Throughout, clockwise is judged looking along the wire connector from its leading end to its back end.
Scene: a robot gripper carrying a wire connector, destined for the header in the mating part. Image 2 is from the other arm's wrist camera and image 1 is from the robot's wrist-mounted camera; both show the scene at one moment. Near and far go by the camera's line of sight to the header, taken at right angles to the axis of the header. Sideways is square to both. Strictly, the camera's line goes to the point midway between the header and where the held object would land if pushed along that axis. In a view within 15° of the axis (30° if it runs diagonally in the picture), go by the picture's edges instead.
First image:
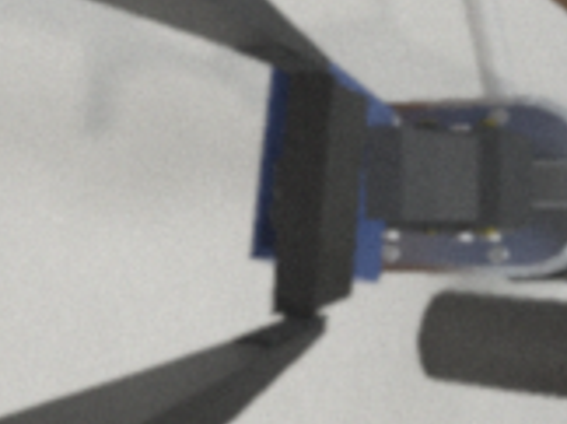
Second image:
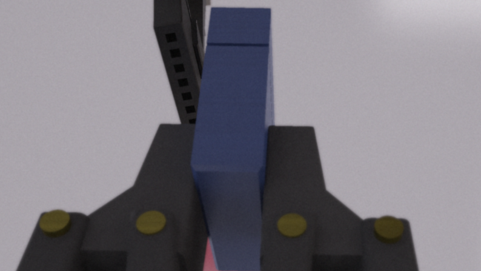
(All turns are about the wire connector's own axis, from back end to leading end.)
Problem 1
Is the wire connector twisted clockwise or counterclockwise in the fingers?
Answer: counterclockwise
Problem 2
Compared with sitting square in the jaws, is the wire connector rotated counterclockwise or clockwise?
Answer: counterclockwise
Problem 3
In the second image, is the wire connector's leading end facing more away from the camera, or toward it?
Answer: toward
